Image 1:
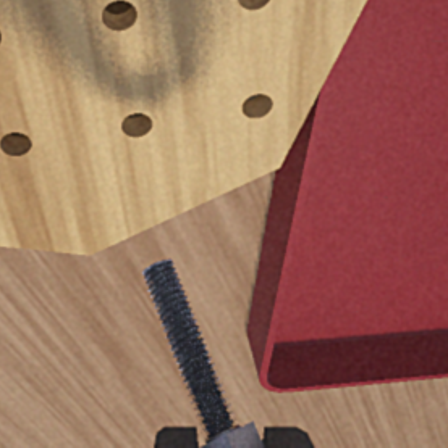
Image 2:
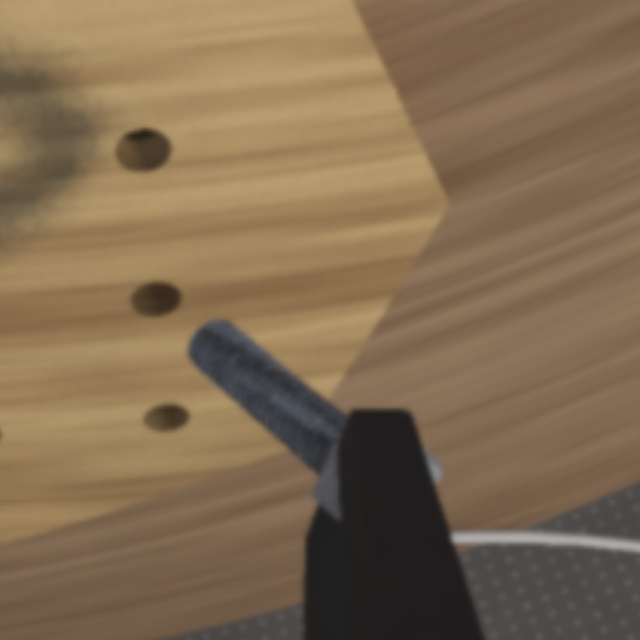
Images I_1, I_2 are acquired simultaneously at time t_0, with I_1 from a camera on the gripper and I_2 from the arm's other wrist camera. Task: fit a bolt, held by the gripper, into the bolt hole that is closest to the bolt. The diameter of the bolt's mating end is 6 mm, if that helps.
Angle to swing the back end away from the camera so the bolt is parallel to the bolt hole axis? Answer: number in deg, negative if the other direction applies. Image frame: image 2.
13
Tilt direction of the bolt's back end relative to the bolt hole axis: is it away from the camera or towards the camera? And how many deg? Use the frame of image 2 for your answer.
towards, 13°
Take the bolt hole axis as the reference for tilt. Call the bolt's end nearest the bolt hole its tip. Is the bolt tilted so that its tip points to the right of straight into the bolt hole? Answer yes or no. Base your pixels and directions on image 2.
no
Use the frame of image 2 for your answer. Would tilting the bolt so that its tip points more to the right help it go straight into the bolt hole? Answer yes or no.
yes
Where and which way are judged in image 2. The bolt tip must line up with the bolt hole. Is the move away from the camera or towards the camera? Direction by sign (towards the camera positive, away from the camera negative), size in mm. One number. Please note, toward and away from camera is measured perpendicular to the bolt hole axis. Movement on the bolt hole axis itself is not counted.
0.5
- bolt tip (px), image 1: x=156, y=265
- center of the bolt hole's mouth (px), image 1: x=137, y=125
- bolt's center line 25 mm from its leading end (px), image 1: x=220, y=429
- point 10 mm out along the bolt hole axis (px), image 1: x=141, y=157
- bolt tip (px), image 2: x=211, y=342
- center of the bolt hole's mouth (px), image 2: x=143, y=150
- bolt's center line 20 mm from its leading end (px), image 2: x=324, y=437
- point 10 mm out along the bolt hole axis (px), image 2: x=151, y=202
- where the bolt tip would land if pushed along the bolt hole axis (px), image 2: x=173, y=148
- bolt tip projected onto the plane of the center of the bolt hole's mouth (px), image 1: x=138, y=138
